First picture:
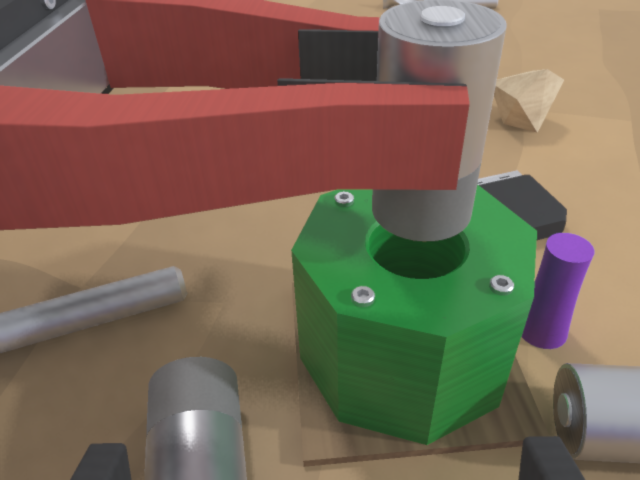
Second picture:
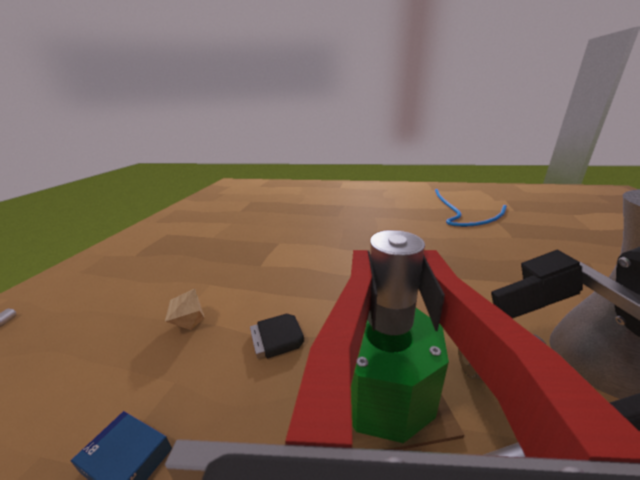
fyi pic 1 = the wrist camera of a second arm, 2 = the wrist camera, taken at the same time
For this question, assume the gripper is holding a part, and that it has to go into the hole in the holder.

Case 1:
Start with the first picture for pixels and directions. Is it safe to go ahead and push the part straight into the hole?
Yes. It's lined up and straight, so guide it straight in.
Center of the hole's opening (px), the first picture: (416, 242)
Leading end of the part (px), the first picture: (421, 210)
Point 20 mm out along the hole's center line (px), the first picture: (423, 183)
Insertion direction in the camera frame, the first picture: [0.03, 0.76, 0.65]
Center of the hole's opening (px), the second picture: (389, 333)
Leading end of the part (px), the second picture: (389, 318)
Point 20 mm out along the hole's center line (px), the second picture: (391, 306)
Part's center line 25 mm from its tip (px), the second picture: (393, 282)
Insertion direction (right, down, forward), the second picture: [0.04, 0.89, 0.45]
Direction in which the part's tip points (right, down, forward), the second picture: [0.04, 0.89, 0.45]
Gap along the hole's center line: 11 mm
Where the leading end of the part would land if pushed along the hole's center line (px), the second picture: (388, 333)
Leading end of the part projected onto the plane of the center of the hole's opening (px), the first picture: (417, 242)
